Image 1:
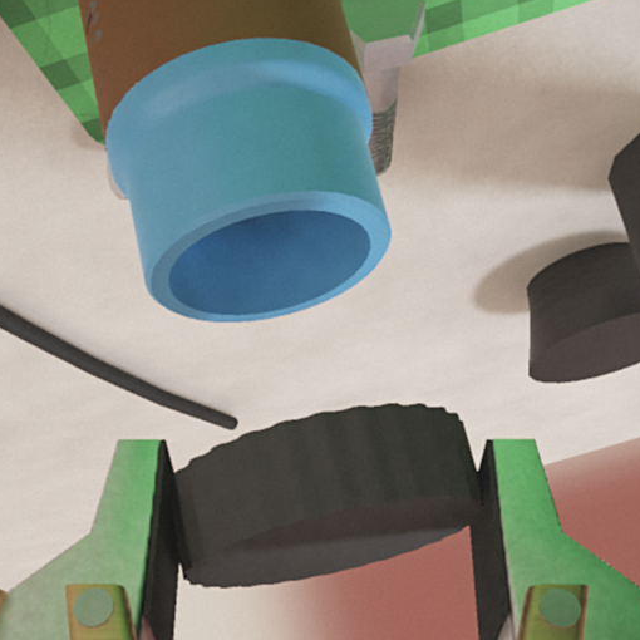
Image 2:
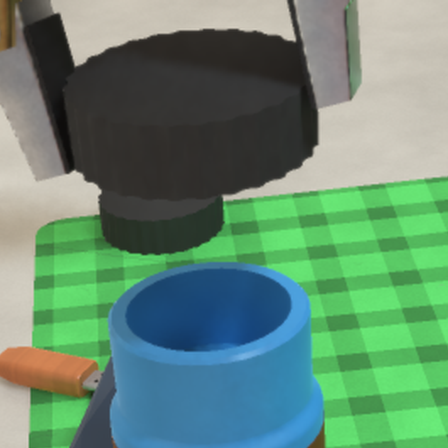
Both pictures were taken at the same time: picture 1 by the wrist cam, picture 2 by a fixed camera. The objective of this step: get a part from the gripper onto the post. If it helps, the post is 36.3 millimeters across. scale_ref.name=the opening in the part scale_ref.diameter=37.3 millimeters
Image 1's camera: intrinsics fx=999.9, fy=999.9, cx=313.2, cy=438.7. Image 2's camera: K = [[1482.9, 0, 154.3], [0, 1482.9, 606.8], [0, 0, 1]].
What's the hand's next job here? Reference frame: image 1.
It's lined up and straight, so push it straight on.
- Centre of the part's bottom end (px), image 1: [316, 462]
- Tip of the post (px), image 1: [270, 267]
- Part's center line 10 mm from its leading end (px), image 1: [333, 532]
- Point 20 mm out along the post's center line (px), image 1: [300, 393]
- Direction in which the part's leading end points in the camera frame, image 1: [-0.22, -0.93, 0.30]
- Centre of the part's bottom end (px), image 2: [195, 145]
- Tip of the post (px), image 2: [208, 308]
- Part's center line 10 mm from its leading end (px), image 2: [190, 86]
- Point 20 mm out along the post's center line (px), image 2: [199, 203]
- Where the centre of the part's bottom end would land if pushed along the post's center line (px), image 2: [208, 307]
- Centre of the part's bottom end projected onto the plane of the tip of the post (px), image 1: [270, 266]
